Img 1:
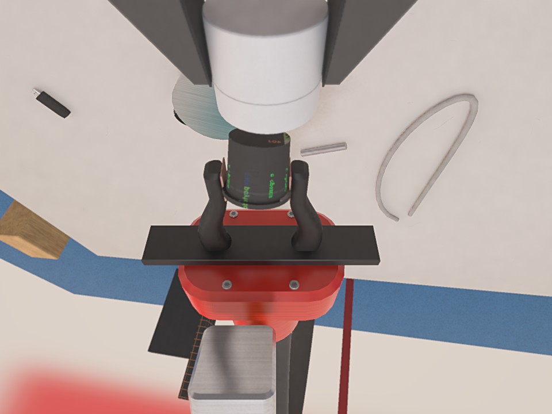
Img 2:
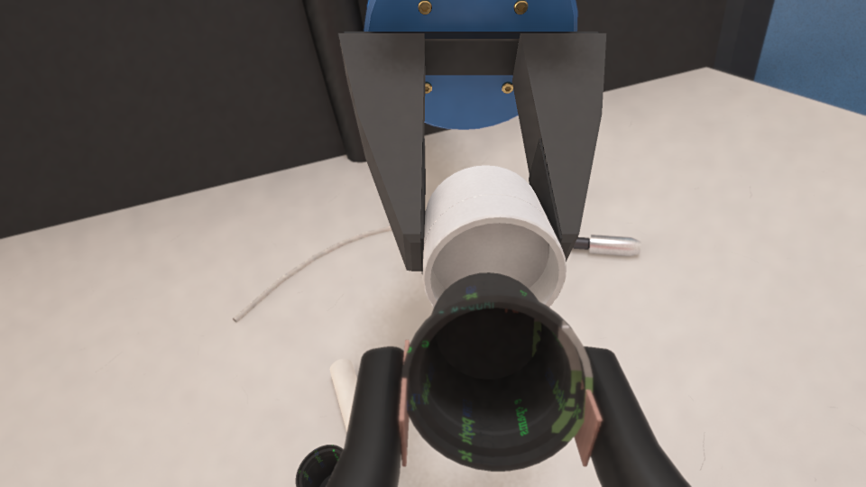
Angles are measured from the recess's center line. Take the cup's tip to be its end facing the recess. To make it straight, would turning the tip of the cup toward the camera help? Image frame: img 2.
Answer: Yes
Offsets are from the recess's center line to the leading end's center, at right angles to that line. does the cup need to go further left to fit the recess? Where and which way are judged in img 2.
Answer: no
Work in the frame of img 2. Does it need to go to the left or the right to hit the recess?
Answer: right
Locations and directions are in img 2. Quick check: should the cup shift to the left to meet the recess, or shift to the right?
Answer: It should shift to the right.
